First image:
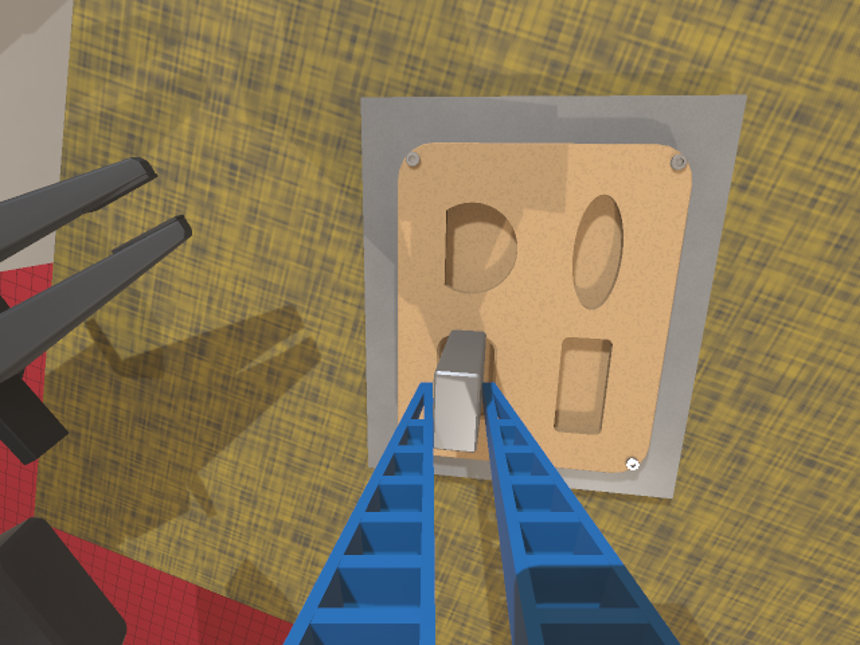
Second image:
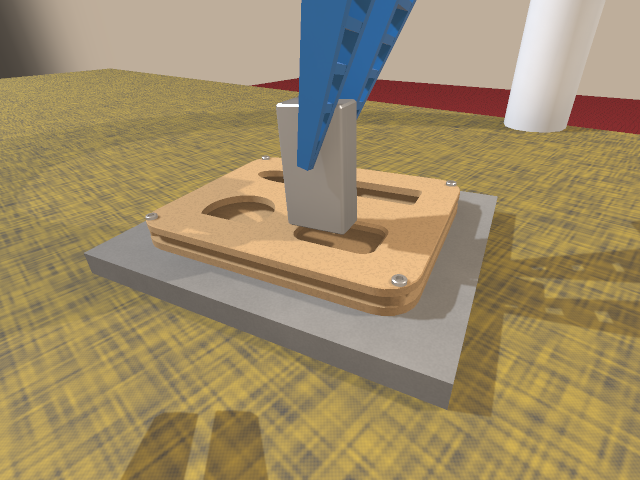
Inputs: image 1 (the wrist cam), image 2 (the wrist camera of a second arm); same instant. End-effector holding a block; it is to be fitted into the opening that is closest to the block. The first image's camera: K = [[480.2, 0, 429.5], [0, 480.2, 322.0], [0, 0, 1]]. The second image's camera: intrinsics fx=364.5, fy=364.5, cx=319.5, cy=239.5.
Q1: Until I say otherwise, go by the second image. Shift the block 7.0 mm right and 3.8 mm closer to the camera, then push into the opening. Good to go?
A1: Yes. It's already straight, so go ahead.
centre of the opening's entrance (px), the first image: [465, 378]
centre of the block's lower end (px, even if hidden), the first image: [467, 361]
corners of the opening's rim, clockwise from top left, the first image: [440, 337], [495, 340], [490, 418], [438, 414]
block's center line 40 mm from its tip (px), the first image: [457, 405]
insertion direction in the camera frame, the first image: [0.15, -0.27, 0.95]
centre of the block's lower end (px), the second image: [322, 222]
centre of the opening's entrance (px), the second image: [340, 232]
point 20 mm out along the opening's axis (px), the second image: [340, 183]
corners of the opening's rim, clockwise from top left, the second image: [291, 236], [316, 213], [389, 228], [370, 254]
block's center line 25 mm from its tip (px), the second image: [319, 161]
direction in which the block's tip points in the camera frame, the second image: [0.05, 0.87, 0.50]
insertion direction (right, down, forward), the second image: [0.03, 0.86, 0.51]
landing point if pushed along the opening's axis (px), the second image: [322, 227]
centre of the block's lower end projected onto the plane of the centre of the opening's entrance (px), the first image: [467, 359]

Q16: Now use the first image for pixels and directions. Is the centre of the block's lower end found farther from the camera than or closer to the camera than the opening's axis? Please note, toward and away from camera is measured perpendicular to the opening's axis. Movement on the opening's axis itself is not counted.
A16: closer

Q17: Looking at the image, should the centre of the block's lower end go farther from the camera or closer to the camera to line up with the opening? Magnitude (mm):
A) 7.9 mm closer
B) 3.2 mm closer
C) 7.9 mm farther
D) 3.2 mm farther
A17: C
